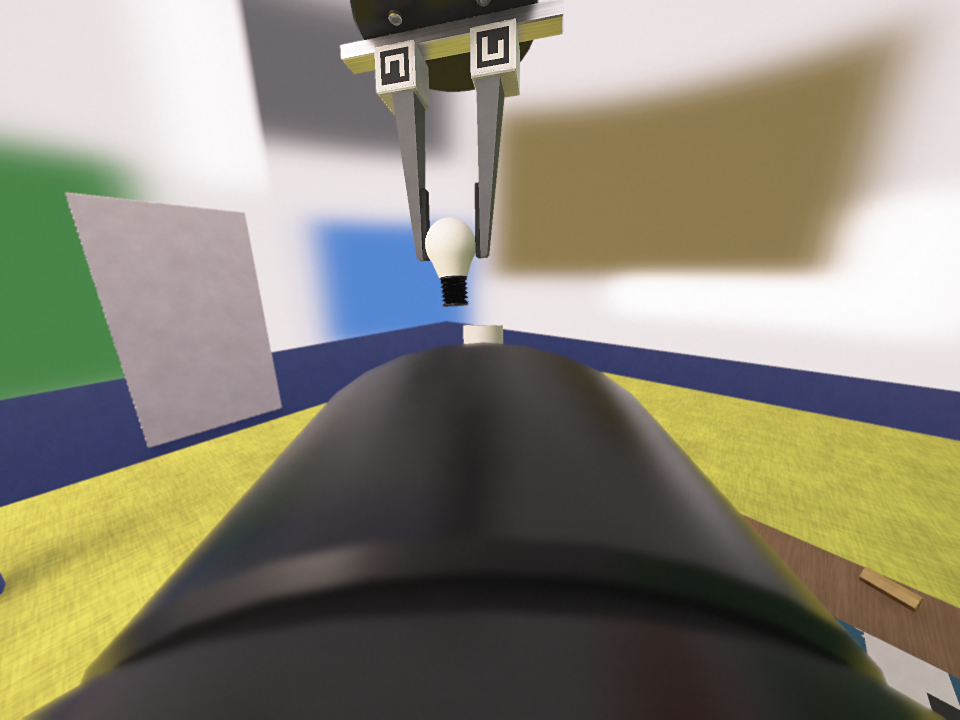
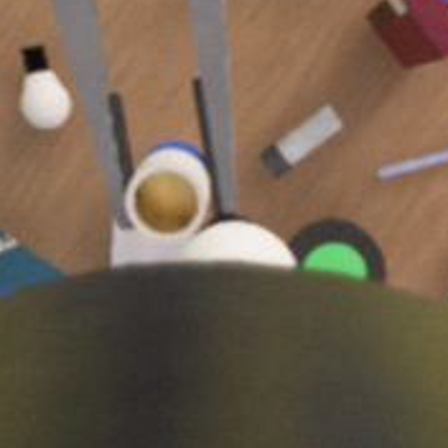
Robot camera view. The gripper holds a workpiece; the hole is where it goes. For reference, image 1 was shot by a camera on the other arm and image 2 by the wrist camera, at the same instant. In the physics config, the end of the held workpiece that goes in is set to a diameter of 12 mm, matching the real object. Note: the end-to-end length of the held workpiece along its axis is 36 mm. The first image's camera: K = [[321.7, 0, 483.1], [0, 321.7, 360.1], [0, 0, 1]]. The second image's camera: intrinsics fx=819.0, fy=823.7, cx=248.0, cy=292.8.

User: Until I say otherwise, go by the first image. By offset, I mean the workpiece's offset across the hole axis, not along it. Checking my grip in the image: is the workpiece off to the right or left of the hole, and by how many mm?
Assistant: Left, 11.6 mm

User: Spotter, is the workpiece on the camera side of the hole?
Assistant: No

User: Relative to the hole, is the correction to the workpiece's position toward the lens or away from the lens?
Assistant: Toward the lens

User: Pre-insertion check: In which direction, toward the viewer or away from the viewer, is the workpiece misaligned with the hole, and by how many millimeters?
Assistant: Away from the viewer, 8.0 mm

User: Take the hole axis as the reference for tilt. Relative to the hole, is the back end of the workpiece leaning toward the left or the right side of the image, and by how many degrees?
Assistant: Toward the left side, 3 degrees

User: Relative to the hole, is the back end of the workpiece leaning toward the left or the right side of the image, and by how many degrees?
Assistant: Toward the left side, 3 degrees
